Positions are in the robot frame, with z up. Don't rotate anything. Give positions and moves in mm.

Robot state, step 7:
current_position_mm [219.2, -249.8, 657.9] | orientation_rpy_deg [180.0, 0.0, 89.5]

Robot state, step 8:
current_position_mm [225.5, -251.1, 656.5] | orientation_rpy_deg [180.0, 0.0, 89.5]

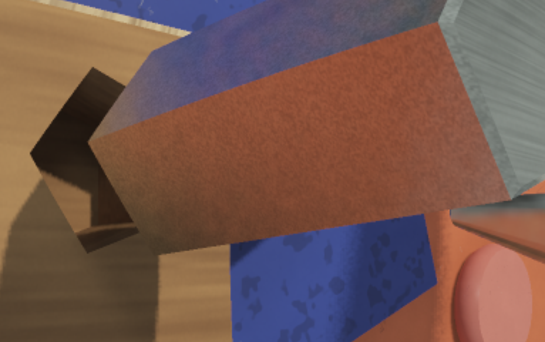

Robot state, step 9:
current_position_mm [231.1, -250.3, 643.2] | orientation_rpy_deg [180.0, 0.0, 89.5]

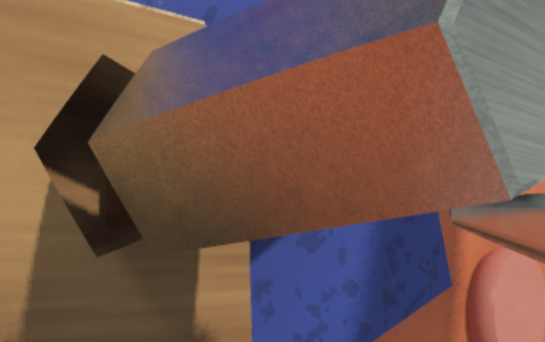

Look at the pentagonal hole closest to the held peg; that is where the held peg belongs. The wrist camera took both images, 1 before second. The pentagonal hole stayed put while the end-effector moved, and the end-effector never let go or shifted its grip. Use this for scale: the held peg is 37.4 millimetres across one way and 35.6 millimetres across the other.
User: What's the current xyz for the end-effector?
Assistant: [231.1, -250.3, 643.2]

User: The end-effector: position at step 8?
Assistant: [225.5, -251.1, 656.5]

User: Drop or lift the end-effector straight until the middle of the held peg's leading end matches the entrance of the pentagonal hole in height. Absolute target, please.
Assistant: [231.1, -250.3, 632.9]
